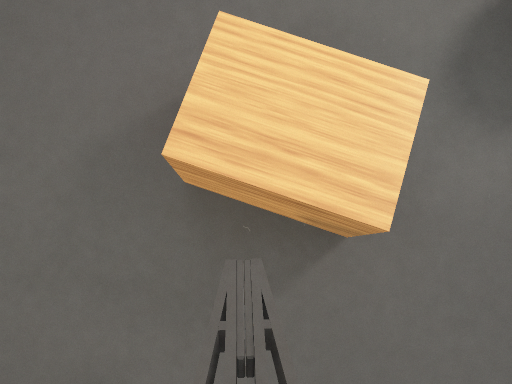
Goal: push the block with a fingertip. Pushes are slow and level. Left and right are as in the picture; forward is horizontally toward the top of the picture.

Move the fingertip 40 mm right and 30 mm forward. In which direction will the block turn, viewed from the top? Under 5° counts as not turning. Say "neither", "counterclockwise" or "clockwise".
counterclockwise

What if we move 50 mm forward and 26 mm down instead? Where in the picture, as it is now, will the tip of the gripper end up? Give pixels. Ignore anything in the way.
(244, 148)

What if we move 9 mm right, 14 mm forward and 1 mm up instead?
(270, 227)
